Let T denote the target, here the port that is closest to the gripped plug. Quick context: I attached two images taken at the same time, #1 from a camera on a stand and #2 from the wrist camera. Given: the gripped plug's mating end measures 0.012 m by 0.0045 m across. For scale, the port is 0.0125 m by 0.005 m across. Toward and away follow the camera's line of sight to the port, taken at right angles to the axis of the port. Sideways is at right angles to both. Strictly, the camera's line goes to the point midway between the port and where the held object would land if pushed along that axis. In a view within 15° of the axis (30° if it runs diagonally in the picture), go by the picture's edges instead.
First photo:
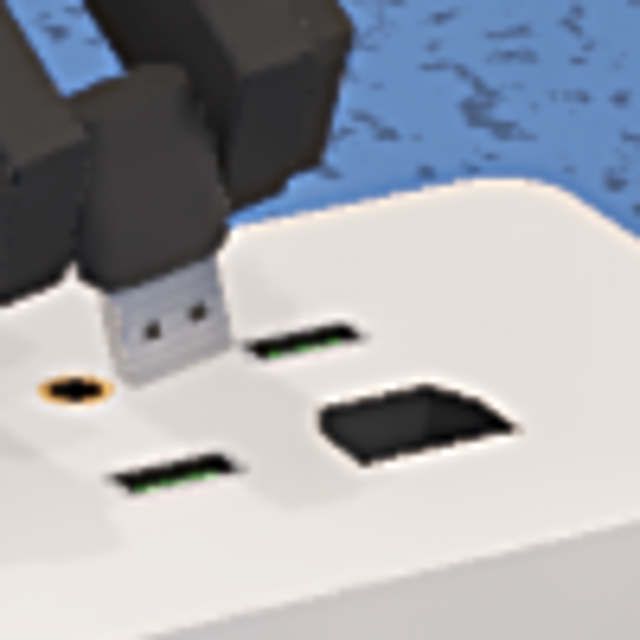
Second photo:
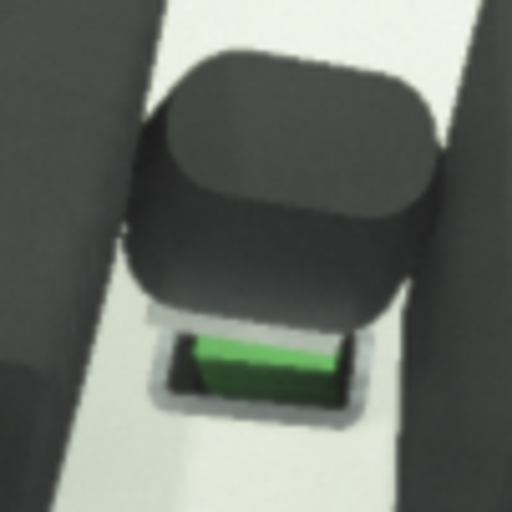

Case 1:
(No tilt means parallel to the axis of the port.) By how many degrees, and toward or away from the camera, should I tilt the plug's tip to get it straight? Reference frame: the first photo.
5 degrees, toward the camera.

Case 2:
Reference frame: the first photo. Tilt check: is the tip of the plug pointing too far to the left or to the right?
right

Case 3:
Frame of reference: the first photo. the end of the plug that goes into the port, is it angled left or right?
right

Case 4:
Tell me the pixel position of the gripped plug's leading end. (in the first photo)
[175, 363]

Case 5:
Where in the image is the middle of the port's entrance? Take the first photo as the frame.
[175, 473]

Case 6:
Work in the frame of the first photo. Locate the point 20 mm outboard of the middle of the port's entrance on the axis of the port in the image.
[174, 291]

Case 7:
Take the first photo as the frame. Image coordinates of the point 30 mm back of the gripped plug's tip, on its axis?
[120, 97]

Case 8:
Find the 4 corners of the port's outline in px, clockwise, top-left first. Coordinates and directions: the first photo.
[109, 476], [218, 452], [241, 470], [132, 494]

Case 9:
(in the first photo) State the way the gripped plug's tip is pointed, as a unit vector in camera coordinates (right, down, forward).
[0.16, 0.79, 0.59]

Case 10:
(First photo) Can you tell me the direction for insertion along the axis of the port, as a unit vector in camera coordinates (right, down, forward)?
[-0.01, 0.85, 0.52]

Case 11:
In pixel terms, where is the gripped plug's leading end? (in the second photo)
[246, 304]

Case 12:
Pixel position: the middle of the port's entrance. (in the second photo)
[262, 362]

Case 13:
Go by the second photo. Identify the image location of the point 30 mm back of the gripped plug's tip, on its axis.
[303, 134]

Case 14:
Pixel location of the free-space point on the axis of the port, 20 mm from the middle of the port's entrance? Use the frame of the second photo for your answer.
[234, 265]

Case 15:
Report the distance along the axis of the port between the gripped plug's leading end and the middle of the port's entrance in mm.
12.3 mm

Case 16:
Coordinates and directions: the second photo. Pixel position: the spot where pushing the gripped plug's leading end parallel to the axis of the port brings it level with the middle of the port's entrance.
[263, 360]

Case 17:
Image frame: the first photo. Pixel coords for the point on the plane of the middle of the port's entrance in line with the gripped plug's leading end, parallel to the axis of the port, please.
[176, 473]
